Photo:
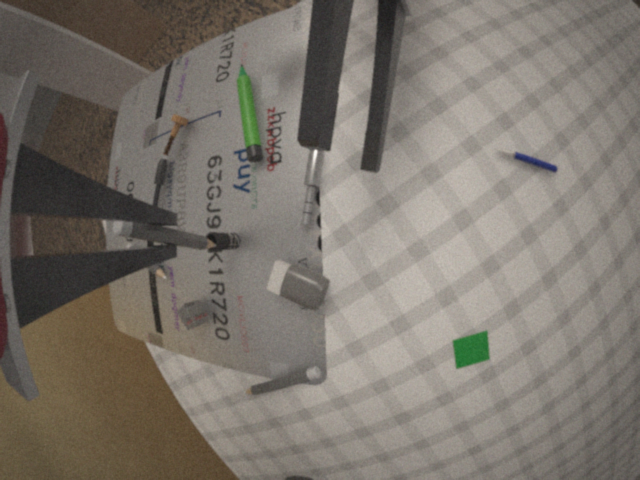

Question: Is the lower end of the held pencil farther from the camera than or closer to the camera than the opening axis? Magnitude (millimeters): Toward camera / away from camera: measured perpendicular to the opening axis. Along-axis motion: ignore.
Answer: closer, 4.6 mm
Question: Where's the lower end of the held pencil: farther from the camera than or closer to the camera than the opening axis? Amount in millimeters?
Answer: closer, 4.6 mm
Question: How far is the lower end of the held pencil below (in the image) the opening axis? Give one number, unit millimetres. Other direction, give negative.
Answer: +3.2
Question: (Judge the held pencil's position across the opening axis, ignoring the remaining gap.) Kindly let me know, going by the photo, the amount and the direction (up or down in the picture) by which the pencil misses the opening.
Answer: Down, 3.2 mm
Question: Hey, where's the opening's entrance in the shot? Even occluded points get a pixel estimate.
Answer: (210, 241)
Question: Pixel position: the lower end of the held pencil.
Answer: (215, 245)
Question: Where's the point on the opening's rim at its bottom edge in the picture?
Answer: (211, 248)
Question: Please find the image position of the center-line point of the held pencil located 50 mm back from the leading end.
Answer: (165, 235)
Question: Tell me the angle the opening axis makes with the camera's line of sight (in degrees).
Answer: 42°
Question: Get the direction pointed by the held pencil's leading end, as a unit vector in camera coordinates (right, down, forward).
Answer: [0.30, 0.14, 0.94]
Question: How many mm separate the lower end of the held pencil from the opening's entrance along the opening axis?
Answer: 0.2 mm
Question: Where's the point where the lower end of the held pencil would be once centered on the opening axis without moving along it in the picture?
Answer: (210, 241)
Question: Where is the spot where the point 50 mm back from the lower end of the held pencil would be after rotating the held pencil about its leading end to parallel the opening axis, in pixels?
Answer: (165, 247)
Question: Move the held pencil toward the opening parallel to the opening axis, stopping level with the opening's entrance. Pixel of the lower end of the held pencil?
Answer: (215, 245)
